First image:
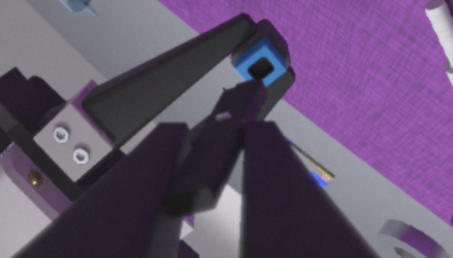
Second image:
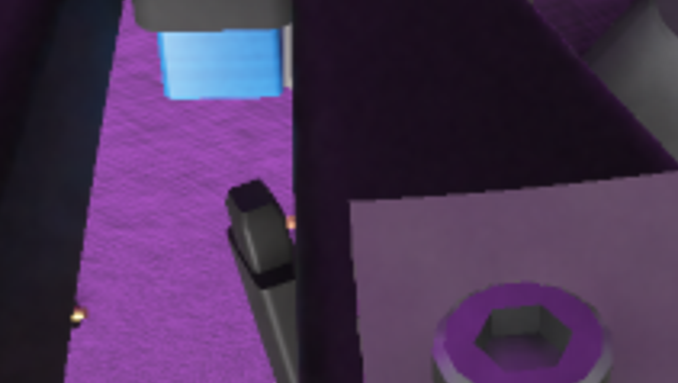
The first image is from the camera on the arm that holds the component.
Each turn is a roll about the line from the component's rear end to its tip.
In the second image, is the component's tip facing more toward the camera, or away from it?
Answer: toward

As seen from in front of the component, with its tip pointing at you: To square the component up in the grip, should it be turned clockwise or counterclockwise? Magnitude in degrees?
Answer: counterclockwise, 18°

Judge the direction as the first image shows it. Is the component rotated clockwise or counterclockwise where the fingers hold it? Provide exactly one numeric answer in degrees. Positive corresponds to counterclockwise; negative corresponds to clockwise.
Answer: 18
